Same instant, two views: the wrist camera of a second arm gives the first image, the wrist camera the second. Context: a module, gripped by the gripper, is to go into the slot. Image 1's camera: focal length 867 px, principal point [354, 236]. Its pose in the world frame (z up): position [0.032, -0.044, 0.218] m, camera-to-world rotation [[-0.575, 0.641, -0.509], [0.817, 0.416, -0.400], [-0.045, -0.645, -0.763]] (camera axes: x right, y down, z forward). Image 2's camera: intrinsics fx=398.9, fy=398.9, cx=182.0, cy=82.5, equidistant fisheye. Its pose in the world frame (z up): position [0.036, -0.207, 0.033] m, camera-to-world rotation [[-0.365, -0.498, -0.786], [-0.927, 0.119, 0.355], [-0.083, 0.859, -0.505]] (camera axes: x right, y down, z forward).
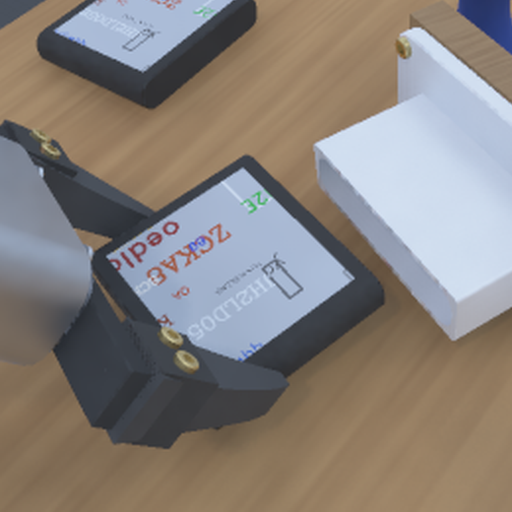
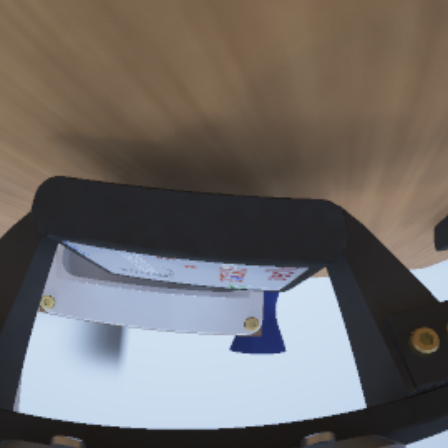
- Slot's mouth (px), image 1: [380, 237]
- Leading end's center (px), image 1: [312, 225]
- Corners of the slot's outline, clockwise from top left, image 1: [317, 150], [452, 301], [450, 333], [321, 184]
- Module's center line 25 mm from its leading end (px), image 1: [244, 272]
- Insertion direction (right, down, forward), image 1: [0.84, -0.43, 0.32]
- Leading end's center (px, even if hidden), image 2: [197, 266]
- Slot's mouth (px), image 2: [152, 266]
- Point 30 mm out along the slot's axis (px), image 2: [147, 259]
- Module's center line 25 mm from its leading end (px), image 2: [193, 252]
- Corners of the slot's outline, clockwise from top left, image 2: [65, 235], [246, 253], [244, 292], [59, 273]
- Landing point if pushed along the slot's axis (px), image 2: [195, 268]
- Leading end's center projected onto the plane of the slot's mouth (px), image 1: [351, 205]

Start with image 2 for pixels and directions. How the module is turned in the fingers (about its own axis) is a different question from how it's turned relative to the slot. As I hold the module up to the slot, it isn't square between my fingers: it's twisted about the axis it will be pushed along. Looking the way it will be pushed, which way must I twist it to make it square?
Counterclockwise

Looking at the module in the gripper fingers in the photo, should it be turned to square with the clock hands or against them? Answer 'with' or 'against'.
against

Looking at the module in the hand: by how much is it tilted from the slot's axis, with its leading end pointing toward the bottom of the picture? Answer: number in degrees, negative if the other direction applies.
5

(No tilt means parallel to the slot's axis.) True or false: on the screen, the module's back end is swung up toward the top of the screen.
True

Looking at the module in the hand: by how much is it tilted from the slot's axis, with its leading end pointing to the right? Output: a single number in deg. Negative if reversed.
6

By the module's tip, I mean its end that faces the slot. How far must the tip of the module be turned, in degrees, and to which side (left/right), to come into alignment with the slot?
6 degrees, left

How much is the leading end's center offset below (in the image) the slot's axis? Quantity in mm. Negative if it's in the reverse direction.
0.7

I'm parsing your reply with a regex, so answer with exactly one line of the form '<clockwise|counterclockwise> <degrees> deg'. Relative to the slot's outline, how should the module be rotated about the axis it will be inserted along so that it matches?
counterclockwise 3 deg

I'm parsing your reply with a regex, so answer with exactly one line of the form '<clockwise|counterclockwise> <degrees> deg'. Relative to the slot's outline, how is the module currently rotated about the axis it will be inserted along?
clockwise 3 deg

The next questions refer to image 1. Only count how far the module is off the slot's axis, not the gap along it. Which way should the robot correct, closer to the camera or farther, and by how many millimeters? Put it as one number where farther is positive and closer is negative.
-10.2 mm
